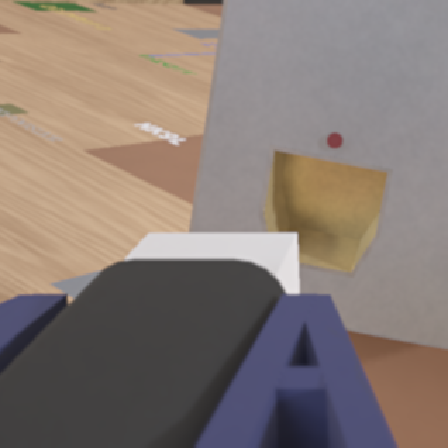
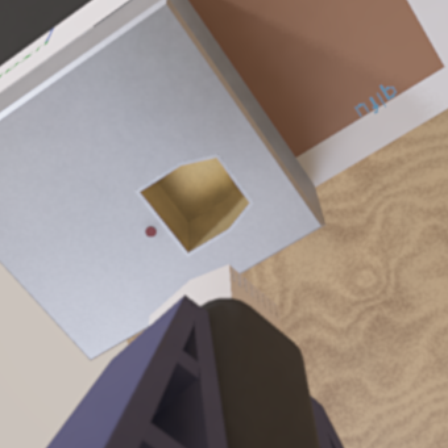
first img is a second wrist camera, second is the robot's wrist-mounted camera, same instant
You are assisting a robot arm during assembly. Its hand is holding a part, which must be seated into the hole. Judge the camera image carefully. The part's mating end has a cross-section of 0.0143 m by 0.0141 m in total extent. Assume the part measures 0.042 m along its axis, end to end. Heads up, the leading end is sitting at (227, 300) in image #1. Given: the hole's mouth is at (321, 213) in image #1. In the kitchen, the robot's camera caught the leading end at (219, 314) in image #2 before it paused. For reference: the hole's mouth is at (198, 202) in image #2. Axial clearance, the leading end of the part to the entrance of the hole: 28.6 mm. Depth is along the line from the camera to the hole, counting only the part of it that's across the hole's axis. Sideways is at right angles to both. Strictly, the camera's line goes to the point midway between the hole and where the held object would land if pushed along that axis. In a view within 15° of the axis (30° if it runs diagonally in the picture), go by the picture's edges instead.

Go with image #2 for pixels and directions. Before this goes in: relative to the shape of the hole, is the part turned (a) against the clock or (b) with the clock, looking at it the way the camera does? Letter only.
a
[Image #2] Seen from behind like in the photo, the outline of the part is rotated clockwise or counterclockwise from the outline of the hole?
counterclockwise
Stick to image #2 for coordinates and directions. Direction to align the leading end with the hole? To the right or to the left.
Left
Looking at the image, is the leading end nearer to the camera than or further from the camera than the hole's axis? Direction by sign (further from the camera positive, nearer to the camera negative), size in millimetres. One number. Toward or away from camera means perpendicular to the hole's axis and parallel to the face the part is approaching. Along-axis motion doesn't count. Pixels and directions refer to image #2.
4
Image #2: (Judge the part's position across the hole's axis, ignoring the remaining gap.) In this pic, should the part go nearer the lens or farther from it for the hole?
Nearer
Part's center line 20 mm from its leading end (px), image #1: (164, 408)
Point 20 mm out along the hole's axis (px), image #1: (293, 275)
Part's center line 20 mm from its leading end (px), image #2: (223, 402)
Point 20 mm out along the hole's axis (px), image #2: (198, 260)
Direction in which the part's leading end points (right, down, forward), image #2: [0.00, -0.49, 0.87]
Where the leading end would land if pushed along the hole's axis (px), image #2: (214, 223)
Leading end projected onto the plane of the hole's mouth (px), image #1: (282, 206)
